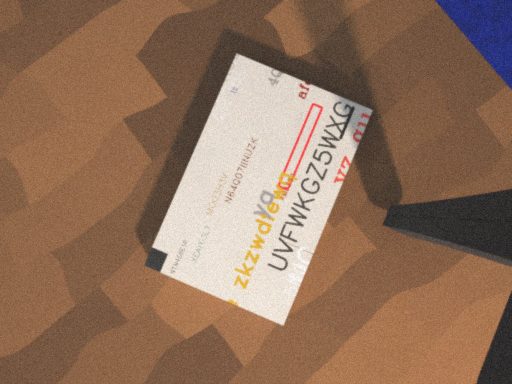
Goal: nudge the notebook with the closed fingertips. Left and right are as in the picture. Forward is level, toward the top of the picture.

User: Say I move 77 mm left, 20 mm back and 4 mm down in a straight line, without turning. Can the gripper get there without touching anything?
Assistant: No.
